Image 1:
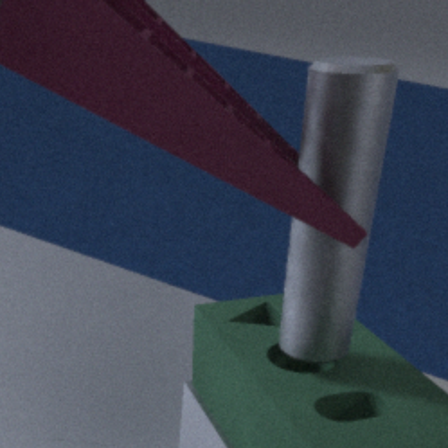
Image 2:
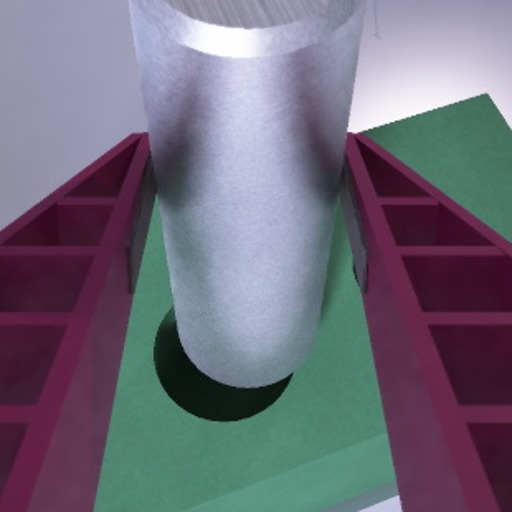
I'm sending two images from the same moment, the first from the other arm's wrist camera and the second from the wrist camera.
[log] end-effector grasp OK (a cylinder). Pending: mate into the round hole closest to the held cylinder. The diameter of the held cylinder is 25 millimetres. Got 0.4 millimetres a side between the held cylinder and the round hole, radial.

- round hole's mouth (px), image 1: (301, 356)
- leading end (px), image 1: (313, 349)
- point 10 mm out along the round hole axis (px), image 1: (305, 331)
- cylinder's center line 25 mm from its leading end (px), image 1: (322, 283)
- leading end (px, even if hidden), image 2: (247, 321)
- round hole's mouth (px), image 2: (225, 349)
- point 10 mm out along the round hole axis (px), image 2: (224, 326)
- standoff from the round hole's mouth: 5.0 mm
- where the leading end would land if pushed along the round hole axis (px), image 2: (247, 333)
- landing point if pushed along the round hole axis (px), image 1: (311, 361)
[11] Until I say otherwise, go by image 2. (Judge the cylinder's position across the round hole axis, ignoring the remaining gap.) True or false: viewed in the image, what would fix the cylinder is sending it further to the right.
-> False
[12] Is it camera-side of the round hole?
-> No.
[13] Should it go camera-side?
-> Yes.
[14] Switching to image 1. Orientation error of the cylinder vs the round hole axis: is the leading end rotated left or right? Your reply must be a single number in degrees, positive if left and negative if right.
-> 0
